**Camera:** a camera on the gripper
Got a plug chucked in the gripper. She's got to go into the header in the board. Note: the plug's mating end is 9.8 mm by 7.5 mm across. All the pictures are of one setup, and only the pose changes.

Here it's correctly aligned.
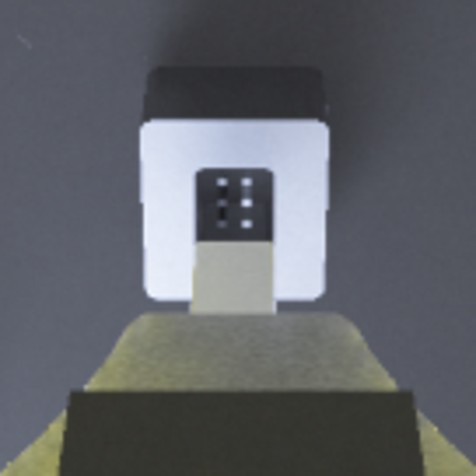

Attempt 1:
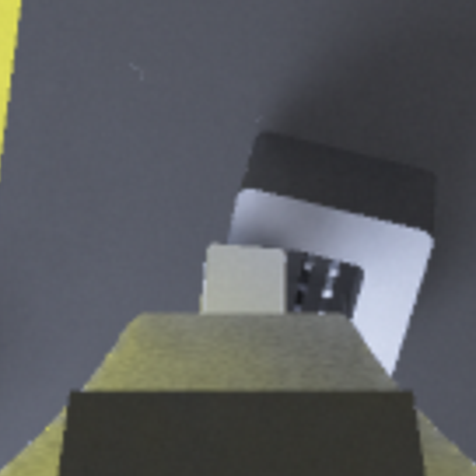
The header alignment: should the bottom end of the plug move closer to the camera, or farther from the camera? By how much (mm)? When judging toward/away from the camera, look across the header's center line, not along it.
1 mm farther
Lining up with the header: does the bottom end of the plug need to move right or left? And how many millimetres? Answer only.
7 mm right
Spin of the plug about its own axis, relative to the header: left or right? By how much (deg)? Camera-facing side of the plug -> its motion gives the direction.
7° left
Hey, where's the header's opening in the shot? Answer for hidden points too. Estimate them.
(312, 302)
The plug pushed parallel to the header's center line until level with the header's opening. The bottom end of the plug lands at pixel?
(245, 281)
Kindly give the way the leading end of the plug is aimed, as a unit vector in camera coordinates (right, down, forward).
[0.04, -0.54, 0.84]

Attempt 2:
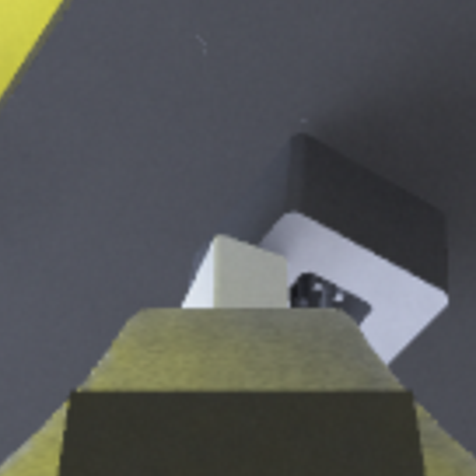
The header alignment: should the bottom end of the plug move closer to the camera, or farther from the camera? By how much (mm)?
4 mm farther
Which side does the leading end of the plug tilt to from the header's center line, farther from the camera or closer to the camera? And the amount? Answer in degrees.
9° farther
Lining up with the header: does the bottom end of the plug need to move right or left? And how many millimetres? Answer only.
8 mm right
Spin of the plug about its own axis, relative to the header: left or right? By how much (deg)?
10° left
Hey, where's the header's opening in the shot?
(311, 320)
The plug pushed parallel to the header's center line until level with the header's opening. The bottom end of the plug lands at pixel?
(235, 278)
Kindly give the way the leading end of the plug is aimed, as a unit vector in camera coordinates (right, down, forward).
[0.00, -0.56, 0.83]

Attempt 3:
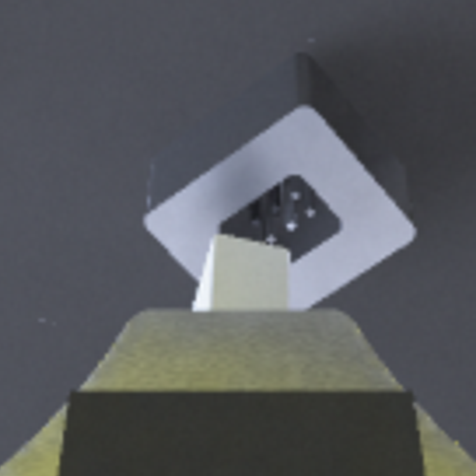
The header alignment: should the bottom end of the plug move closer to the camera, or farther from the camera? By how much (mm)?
1 mm closer
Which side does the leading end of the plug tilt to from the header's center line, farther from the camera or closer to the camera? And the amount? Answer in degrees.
0°
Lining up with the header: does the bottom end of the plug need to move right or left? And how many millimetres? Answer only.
4 mm right
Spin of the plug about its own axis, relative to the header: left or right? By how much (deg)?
37° left
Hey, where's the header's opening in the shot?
(280, 227)
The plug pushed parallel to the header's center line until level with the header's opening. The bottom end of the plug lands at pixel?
(241, 234)
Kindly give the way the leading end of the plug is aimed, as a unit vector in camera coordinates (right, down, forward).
[0.03, -0.56, 0.83]

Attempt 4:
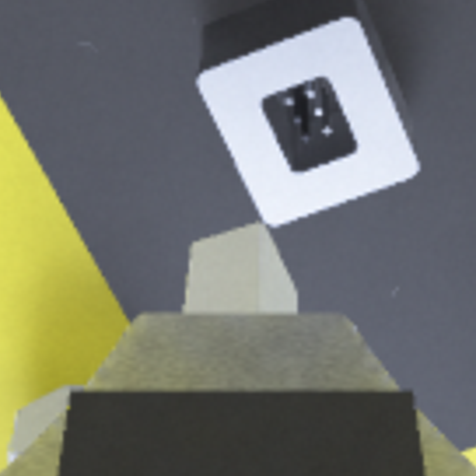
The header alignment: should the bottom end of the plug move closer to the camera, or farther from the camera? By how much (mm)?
1 mm farther
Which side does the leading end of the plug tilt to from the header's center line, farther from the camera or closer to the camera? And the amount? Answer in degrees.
2° closer
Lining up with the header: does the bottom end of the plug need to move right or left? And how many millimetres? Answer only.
7 mm right
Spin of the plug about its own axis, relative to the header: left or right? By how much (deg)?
1° right
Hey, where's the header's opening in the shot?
(309, 125)
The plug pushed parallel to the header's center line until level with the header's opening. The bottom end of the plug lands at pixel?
(248, 121)
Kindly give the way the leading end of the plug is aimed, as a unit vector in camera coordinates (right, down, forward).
[0.04, -0.61, 0.79]

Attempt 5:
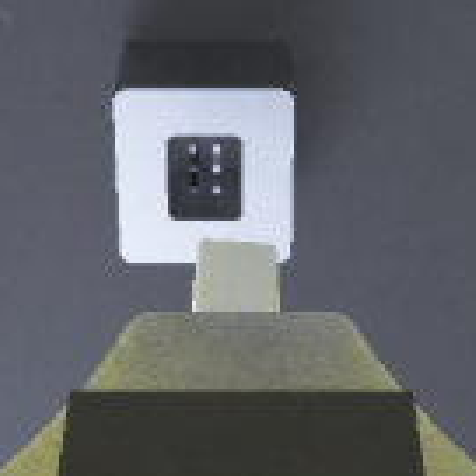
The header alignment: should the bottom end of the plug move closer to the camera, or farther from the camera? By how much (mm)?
1 mm farther
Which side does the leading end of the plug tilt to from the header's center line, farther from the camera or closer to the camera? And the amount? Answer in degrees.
0°
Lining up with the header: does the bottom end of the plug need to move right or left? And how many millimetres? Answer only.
3 mm left
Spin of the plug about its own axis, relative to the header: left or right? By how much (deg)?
5° right
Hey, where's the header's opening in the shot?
(205, 178)
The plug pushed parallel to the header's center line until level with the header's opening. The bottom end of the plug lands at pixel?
(234, 172)
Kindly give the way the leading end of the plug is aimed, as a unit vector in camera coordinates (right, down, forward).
[0.00, -0.56, 0.83]

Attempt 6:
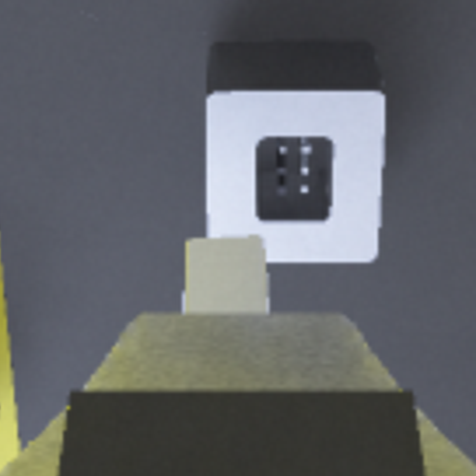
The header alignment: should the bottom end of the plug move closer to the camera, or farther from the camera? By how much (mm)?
2 mm farther
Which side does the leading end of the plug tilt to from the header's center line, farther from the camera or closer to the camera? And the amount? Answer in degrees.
1° closer
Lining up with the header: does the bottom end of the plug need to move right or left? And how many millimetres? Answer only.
7 mm right
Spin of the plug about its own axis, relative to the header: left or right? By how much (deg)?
3° left
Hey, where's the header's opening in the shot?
(294, 180)
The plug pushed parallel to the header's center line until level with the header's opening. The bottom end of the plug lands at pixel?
(226, 166)
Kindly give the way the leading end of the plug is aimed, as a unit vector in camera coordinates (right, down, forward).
[-0.03, -0.58, 0.82]

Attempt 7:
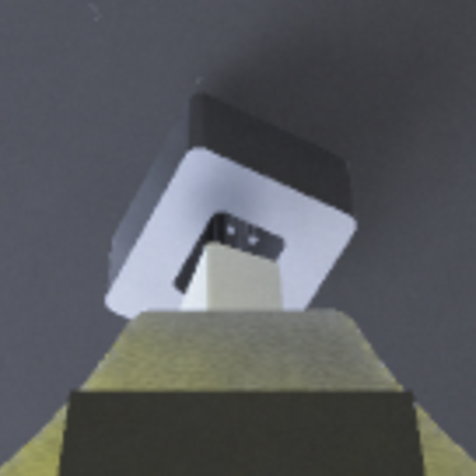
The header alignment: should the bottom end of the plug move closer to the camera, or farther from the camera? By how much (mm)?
2 mm farther
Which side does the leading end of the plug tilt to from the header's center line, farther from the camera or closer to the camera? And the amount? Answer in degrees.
2° farther
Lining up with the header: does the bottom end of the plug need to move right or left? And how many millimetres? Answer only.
0 mm
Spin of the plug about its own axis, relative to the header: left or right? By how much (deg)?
7° left
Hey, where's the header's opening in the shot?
(229, 264)
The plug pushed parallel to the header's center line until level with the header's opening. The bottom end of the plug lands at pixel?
(227, 246)
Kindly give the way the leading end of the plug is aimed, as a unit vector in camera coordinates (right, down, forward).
[-0.03, -0.52, 0.85]
